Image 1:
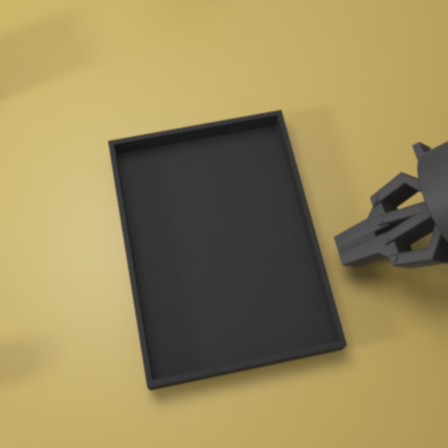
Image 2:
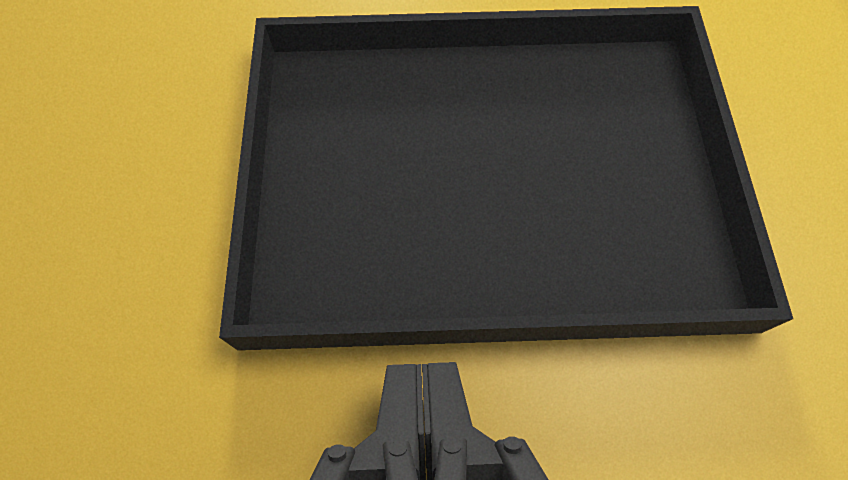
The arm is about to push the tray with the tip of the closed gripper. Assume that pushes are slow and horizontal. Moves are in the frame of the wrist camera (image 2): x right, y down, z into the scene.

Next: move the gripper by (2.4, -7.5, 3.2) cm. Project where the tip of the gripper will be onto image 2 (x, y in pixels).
(486, 174)

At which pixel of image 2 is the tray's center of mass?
(487, 169)

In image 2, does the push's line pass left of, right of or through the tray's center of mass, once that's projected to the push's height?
Through it

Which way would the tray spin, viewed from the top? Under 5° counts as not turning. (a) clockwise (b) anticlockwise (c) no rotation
c

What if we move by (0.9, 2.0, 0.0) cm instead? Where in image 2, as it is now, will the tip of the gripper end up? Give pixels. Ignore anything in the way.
(450, 455)
